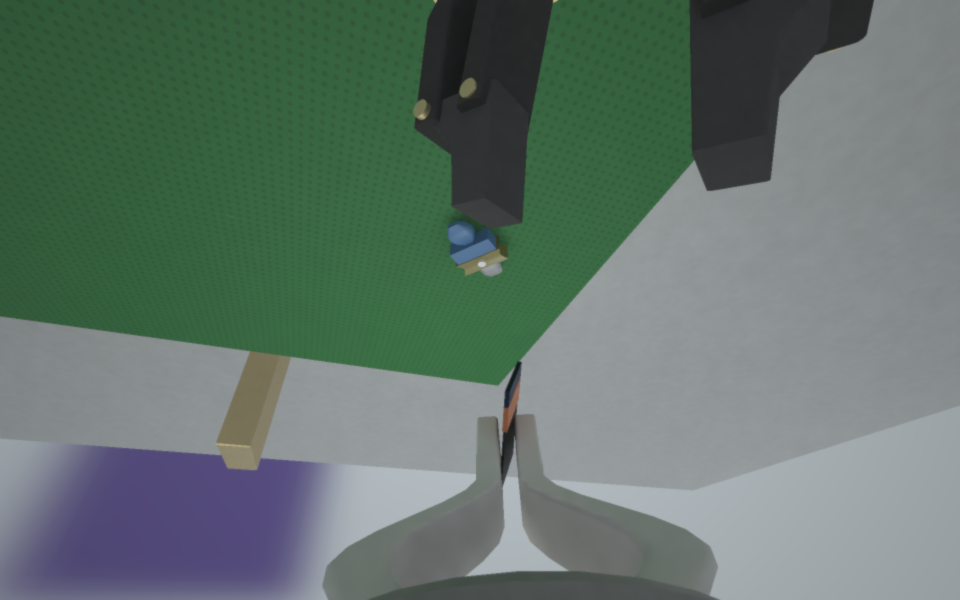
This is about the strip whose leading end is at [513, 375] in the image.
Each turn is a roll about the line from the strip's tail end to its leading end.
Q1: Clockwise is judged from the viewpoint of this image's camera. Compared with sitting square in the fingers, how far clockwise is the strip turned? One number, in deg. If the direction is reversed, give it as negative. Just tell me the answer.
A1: 16
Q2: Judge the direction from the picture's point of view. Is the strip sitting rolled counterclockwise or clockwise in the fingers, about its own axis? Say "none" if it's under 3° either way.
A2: Clockwise
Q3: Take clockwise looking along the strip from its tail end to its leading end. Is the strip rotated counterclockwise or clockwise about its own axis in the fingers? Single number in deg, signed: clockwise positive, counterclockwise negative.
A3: -16
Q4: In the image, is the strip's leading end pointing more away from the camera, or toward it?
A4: Toward
